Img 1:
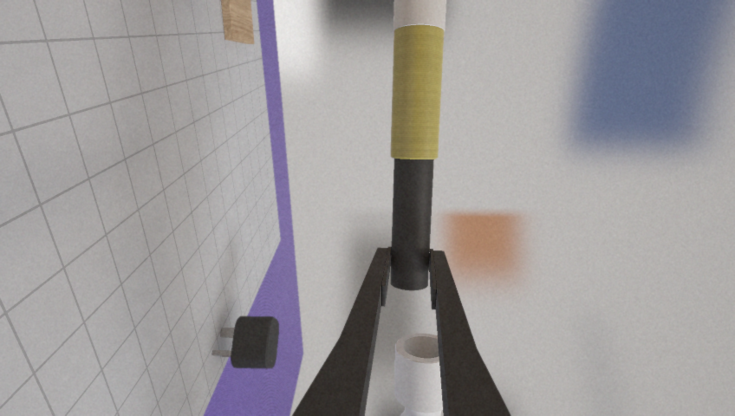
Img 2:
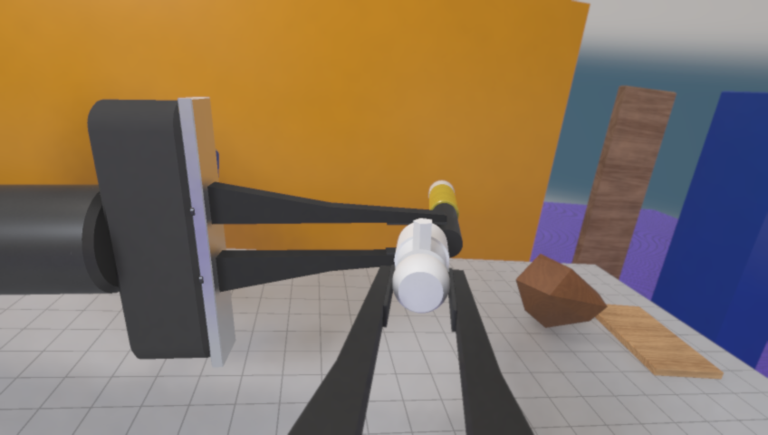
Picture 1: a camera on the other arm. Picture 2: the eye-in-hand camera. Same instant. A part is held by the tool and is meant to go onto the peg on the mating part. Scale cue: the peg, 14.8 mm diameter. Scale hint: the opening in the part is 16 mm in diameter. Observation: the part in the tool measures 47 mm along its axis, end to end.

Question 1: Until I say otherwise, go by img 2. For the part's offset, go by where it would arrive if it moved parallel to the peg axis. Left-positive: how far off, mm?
11.5 mm
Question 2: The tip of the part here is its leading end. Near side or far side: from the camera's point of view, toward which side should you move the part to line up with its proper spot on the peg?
Far side
